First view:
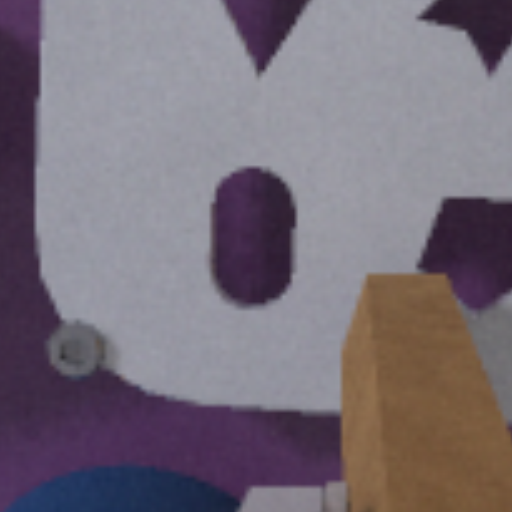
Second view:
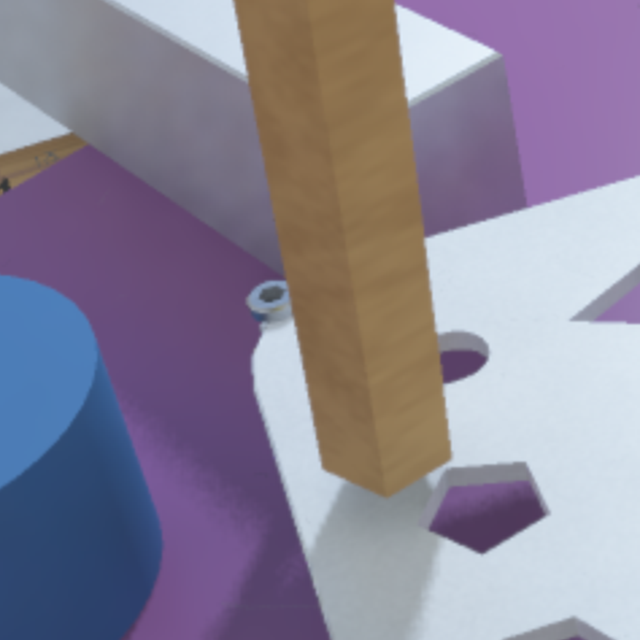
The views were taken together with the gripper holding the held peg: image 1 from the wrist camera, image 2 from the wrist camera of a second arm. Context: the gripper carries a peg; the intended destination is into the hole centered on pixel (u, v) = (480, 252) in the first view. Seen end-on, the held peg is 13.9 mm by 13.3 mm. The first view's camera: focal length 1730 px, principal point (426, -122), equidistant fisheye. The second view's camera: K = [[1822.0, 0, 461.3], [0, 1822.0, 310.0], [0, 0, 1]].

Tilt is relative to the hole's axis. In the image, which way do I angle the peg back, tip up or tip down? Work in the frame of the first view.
Tip up

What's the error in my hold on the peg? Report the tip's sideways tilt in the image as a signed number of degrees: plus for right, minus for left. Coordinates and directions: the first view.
-3°

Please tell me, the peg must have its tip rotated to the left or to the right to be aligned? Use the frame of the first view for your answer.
To the right.

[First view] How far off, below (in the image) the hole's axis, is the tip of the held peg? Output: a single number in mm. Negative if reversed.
7.5

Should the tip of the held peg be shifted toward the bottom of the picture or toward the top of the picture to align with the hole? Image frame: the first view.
up

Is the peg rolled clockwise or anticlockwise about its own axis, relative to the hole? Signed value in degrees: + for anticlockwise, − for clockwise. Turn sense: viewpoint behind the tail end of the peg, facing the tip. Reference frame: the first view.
3
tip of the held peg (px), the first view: (406, 327)
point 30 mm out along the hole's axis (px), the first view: (491, 312)
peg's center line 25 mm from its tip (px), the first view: (415, 374)
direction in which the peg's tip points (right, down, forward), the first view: [-0.05, 0.08, 1.00]
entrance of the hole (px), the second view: (484, 503)
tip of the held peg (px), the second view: (387, 449)
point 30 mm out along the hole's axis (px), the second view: (439, 279)
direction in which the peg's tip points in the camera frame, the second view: [0.09, 0.77, 0.63]
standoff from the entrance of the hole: 4.4 mm
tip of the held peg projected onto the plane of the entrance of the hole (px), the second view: (394, 479)
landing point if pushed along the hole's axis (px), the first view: (406, 318)

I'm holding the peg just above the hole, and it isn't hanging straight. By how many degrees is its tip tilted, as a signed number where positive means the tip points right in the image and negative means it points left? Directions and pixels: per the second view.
-3°
